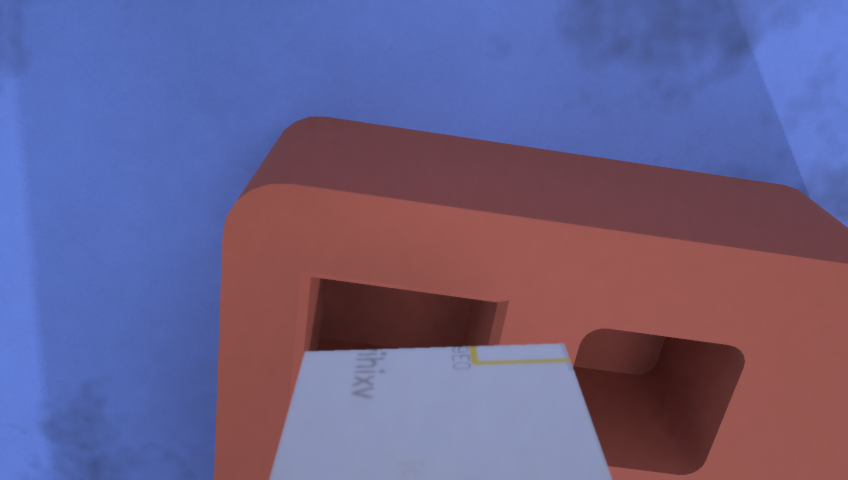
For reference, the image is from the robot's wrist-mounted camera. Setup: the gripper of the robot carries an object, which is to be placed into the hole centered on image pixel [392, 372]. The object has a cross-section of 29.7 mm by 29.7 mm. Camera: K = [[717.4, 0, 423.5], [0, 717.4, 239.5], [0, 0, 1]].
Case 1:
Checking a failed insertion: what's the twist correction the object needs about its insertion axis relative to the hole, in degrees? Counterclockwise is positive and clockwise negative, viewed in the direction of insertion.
-10°
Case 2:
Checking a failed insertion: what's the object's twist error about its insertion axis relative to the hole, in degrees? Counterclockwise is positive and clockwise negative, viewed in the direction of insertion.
10°
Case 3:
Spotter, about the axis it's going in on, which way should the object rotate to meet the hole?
Clockwise
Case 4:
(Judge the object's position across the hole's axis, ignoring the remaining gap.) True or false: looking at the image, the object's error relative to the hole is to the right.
True
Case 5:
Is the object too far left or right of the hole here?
right
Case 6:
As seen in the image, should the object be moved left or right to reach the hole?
Left
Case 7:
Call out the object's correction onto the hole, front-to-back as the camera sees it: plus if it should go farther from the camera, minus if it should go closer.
+19.7 mm
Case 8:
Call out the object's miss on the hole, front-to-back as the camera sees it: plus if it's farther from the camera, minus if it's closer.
-19.7 mm
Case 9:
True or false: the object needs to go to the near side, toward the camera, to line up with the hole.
False
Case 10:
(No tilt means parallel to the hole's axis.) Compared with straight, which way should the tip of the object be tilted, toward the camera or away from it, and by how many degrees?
Toward the camera, 2°
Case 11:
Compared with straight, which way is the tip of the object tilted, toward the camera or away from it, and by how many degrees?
Away from the camera, 2°
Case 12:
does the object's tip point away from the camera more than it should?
yes
